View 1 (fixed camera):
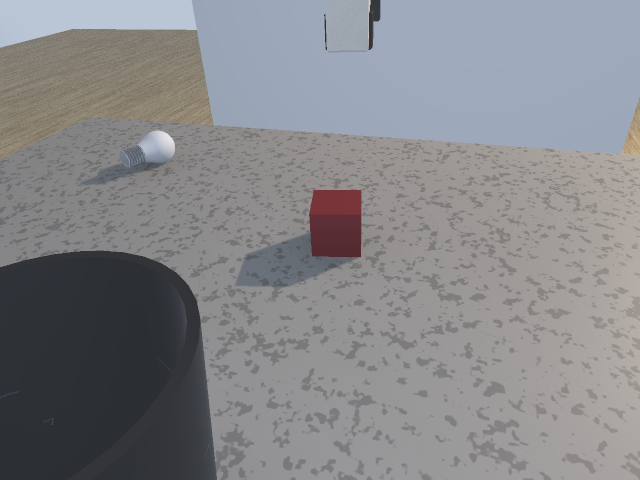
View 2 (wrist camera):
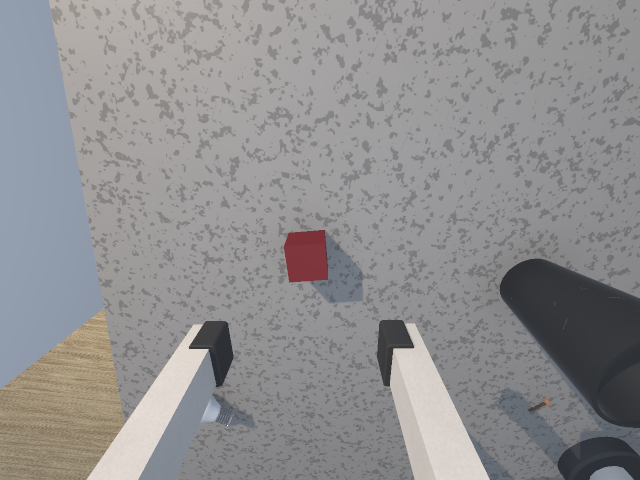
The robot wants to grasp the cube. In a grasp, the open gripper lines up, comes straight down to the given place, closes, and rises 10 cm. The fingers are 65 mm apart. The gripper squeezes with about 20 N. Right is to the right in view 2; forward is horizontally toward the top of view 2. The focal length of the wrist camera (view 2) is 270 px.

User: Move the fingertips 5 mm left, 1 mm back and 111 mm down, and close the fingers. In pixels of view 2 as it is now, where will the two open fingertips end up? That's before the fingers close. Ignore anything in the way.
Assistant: [268, 246] and [347, 245]

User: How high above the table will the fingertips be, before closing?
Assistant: 28 mm

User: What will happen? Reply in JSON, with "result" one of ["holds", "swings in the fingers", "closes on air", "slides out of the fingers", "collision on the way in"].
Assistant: {"result": "holds"}
